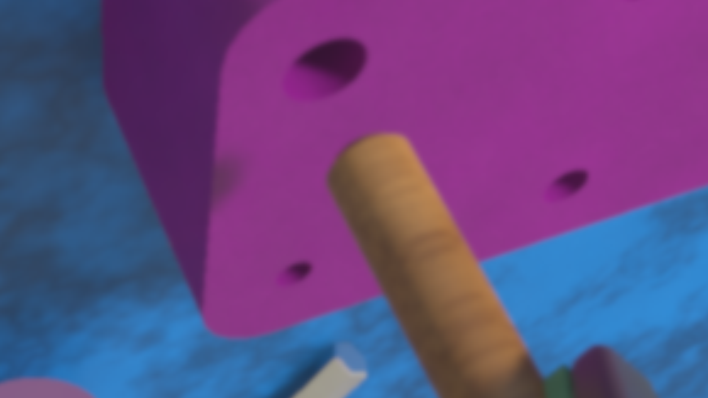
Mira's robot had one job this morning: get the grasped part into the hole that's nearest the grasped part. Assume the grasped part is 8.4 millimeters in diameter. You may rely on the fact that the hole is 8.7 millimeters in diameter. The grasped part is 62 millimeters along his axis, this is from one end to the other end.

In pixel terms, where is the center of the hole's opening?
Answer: (325, 70)
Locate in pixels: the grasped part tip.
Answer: (362, 154)
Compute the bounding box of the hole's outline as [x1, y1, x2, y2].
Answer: [282, 37, 367, 101]
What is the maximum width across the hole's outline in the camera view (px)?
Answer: 93 px
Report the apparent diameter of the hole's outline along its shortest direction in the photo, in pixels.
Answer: 52 px
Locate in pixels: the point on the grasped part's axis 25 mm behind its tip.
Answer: (490, 386)
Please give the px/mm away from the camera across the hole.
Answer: 6.0
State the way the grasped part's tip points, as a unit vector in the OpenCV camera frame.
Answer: [-0.44, -0.71, 0.54]
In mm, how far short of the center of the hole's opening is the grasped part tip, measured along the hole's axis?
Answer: 9.7 mm
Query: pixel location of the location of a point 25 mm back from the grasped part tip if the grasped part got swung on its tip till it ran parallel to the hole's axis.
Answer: (487, 386)
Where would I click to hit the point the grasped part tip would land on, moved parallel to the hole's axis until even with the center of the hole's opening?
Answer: (319, 76)
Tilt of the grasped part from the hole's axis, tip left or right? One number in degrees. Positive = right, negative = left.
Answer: 0
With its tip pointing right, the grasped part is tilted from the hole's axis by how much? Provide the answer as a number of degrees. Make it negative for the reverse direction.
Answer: 0
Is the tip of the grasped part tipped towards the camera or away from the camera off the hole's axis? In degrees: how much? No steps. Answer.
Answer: towards, 1°
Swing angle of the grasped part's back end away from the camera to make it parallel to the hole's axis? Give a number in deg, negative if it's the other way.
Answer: -1
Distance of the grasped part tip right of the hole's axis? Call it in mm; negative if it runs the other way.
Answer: -0.7
